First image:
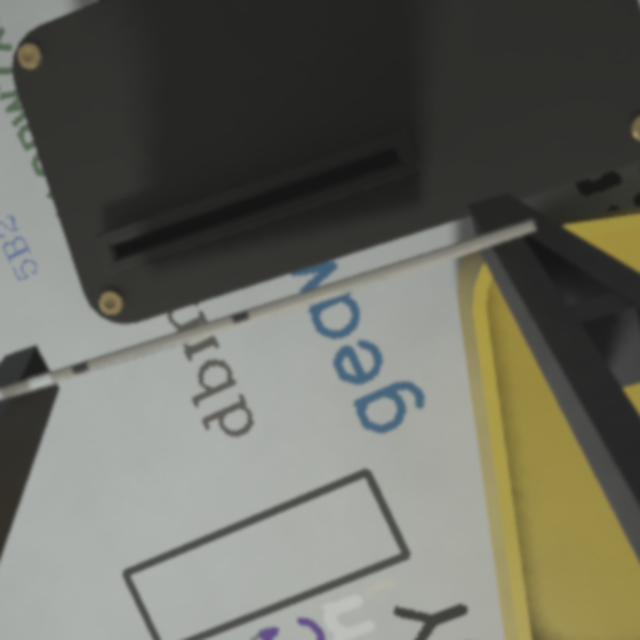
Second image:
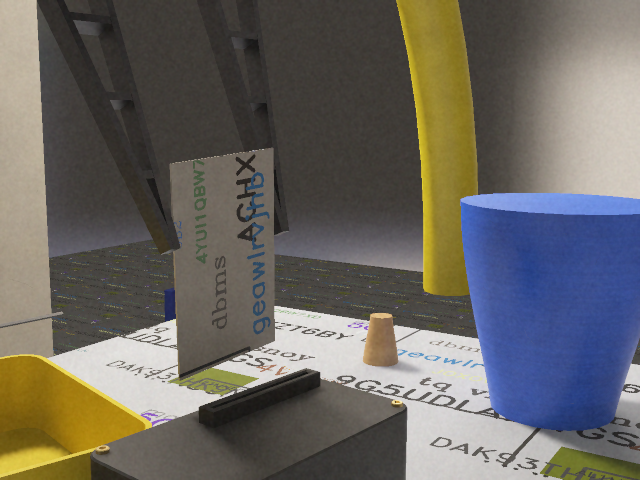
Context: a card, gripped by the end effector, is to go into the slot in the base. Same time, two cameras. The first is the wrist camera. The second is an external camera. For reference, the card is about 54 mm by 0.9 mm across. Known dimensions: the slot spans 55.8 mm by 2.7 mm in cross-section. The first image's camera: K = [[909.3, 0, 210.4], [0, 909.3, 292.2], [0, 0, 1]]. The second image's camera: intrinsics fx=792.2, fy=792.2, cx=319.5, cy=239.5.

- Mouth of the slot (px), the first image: (251, 204)
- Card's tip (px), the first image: (278, 312)
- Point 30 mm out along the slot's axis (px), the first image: (222, 202)
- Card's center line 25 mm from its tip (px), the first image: (268, 314)
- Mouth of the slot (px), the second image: (263, 387)
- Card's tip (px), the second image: (229, 359)
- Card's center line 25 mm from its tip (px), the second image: (228, 303)
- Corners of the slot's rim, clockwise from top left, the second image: (209, 405), (306, 370), (311, 371), (213, 407)
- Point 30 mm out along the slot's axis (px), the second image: (263, 315)
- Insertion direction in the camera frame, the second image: [-0.01, 0.99, 0.16]
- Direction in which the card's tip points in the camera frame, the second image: [-0.01, 0.97, 0.26]
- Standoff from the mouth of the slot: 7.3 mm
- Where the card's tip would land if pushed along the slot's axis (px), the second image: (229, 376)
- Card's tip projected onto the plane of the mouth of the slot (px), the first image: (282, 308)

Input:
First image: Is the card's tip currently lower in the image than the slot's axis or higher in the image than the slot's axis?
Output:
Lower

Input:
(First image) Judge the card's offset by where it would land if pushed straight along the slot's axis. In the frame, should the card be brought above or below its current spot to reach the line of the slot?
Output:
Above

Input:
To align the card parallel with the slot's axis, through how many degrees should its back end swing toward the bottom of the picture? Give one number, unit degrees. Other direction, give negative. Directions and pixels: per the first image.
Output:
+5

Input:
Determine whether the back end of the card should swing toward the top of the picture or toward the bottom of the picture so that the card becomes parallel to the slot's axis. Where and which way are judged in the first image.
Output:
Down

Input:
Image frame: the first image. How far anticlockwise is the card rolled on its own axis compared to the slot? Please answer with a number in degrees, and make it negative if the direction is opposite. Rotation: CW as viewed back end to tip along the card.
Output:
0

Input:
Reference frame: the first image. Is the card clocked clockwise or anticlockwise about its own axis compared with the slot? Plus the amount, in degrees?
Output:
0 degrees

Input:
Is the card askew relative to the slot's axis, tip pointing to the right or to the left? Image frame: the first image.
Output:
Left

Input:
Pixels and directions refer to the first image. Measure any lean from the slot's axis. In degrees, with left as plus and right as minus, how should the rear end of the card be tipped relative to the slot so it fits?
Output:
+3°

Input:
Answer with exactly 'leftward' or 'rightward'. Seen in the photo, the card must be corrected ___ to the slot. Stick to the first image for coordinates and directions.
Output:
leftward

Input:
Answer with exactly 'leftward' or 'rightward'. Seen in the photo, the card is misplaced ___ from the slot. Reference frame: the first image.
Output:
rightward
